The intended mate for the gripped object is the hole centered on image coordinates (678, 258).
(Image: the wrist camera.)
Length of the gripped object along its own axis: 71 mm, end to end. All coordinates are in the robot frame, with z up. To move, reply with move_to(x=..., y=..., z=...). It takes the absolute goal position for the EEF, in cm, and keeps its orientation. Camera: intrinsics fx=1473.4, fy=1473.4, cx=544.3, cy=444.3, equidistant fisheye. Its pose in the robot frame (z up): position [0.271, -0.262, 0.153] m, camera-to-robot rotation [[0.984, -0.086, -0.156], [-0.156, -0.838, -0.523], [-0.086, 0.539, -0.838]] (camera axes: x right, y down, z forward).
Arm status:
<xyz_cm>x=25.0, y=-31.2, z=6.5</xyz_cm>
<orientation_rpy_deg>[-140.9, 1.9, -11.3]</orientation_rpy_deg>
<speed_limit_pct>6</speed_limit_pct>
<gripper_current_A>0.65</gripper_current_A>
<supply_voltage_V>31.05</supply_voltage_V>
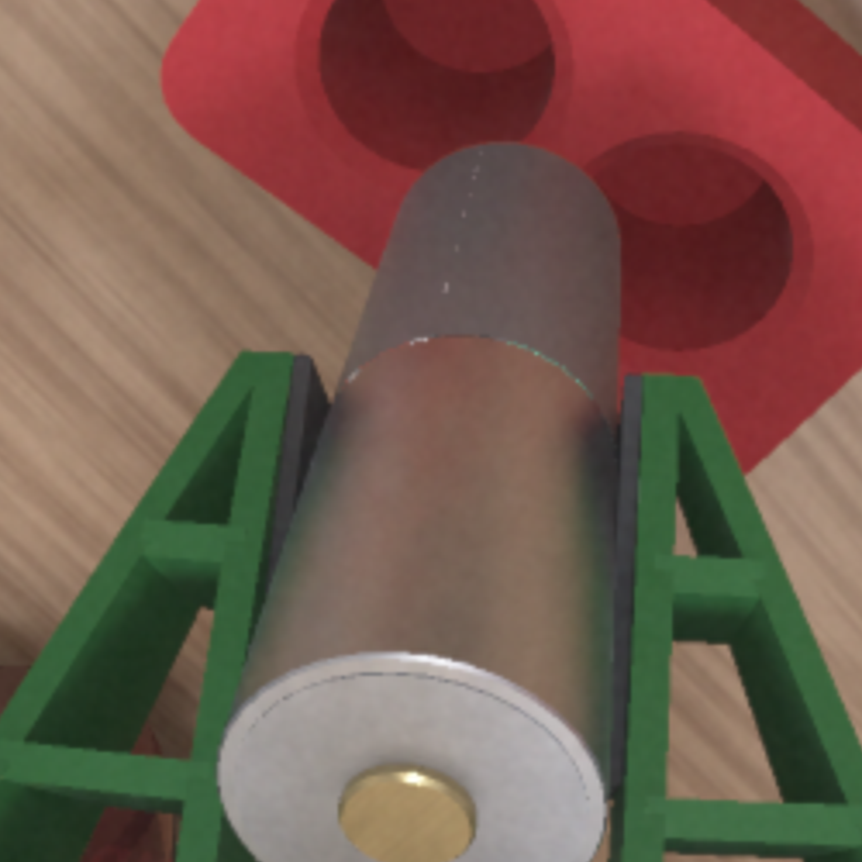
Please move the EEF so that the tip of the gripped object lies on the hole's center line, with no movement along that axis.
move_to(x=26.5, y=-31.6, z=6.5)
